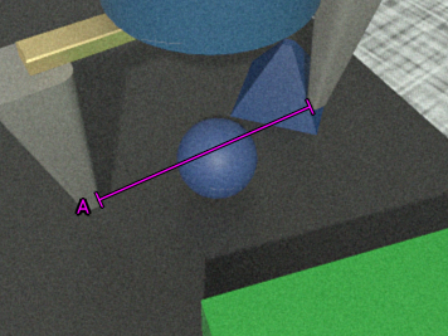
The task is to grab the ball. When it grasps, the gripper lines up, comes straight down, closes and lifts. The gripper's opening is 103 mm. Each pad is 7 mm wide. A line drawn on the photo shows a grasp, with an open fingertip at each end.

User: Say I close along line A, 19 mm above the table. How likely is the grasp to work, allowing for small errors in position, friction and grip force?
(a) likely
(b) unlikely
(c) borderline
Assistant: a
